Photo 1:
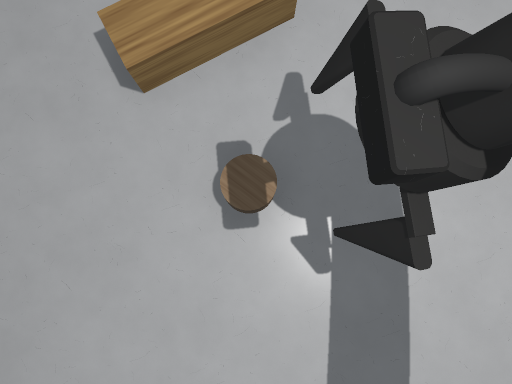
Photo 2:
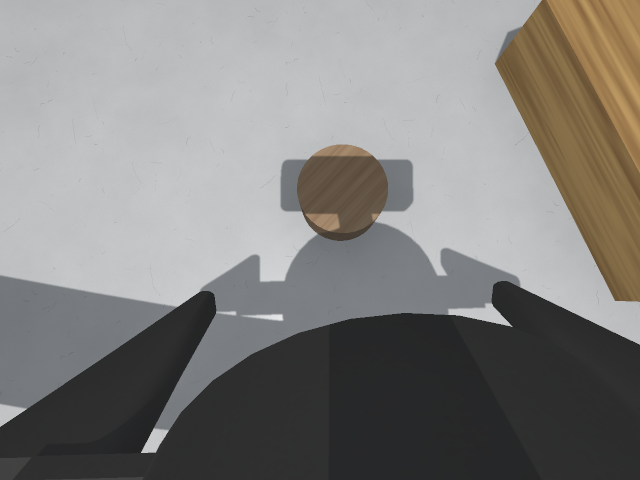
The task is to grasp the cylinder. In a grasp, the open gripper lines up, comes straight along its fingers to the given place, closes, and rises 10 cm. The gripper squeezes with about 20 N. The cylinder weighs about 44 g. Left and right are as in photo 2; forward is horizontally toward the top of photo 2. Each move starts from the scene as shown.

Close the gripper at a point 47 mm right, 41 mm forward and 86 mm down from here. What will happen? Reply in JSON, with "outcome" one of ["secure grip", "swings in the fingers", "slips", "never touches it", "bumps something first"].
{"outcome": "bumps something first"}

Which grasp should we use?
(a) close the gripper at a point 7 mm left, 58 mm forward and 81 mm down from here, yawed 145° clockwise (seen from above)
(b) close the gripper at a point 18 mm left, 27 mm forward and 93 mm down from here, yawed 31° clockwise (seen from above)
(a)

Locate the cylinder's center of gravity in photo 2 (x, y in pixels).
(341, 195)

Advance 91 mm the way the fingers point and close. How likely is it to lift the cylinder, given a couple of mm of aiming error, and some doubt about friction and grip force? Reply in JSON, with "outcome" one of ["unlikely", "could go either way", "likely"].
{"outcome": "unlikely"}

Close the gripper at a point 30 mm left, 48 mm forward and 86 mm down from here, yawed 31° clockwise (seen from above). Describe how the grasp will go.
A finger catches its edge, and pushes it aside.

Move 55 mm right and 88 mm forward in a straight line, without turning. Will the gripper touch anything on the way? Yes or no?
No

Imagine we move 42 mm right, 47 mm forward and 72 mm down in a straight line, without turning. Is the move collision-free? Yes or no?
No

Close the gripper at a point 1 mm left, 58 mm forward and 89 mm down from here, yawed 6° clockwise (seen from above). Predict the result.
It's held firmly, and lifts cleanly.

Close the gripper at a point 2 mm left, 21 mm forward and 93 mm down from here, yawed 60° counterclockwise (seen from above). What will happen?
A finger hits the cylinder on the way in.

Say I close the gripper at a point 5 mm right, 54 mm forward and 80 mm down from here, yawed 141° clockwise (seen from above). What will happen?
It's held firmly, and lifts cleanly.

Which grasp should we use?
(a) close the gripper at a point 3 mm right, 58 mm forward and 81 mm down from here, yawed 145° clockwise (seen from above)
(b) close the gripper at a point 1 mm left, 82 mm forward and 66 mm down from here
(a)

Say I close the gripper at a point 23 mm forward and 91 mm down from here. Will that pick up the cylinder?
No.

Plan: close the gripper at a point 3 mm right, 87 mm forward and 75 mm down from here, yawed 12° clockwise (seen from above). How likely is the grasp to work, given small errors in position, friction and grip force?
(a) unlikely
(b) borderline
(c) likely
a

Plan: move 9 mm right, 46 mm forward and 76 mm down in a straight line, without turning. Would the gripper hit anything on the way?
No

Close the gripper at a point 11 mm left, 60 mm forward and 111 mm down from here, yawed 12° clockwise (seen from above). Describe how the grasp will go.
A finger hits the table on the way in.
